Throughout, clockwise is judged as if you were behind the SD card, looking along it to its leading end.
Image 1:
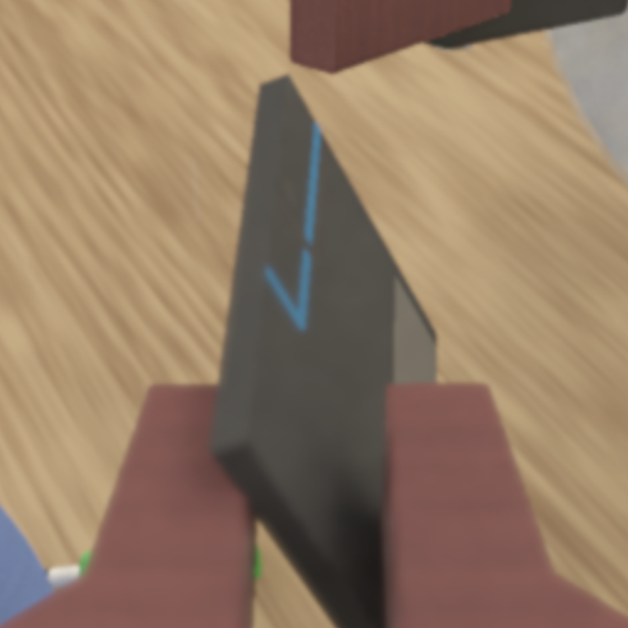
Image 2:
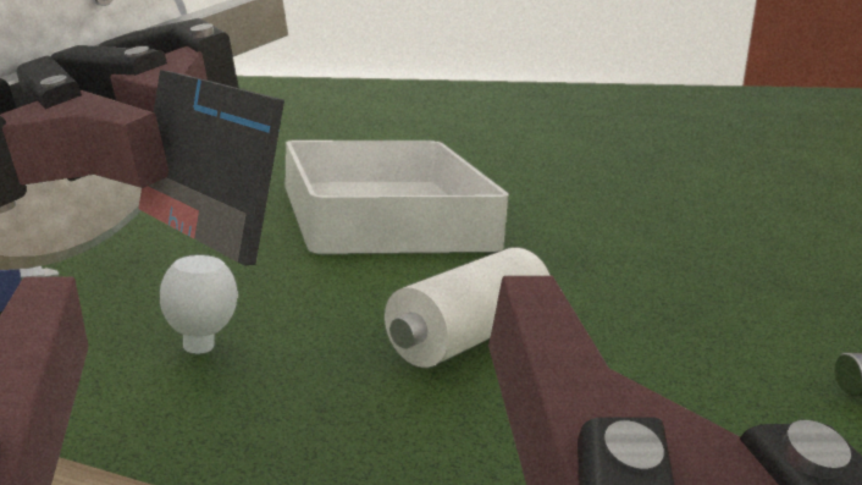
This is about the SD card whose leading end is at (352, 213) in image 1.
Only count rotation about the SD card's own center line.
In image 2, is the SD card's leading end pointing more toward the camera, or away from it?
toward
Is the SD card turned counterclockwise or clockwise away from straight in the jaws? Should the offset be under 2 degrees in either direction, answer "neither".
counterclockwise
